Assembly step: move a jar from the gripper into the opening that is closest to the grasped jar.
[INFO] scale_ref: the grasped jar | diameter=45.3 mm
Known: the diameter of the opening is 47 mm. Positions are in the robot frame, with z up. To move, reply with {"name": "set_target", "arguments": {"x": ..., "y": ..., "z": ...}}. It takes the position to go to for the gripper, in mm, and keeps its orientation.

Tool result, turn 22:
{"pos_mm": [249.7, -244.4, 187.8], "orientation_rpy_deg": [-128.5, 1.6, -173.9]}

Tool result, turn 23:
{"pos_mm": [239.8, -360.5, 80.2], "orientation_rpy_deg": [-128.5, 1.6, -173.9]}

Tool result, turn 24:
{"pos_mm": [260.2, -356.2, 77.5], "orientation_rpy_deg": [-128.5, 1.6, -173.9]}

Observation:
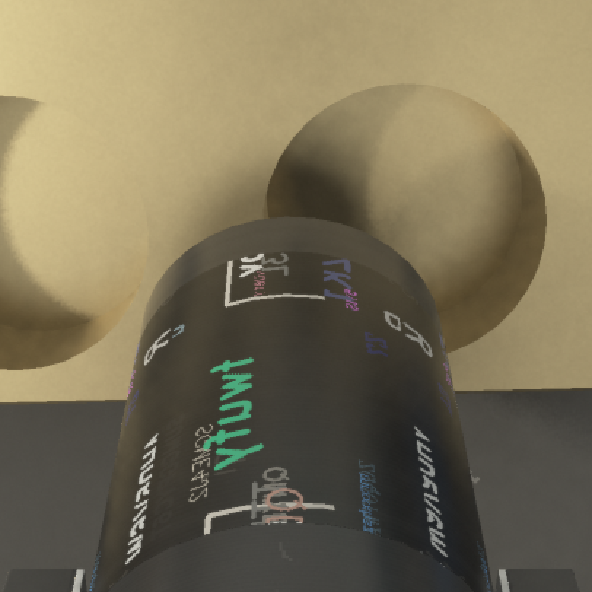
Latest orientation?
[-128.5, 1.6, -173.9]
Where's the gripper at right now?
[260.2, -356.2, 77.5]
